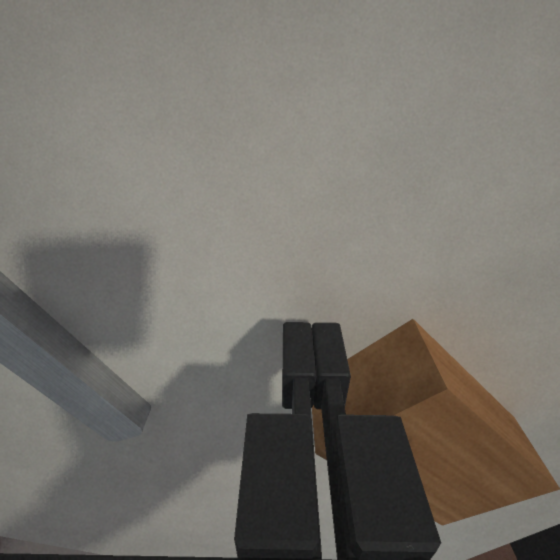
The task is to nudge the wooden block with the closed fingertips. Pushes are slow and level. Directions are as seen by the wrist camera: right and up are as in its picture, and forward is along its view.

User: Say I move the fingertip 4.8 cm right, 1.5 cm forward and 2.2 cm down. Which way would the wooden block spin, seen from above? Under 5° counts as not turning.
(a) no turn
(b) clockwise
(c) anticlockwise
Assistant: b

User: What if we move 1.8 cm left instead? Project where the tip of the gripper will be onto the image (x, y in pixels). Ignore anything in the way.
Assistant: (257, 339)

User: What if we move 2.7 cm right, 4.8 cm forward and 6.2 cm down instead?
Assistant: (355, 448)
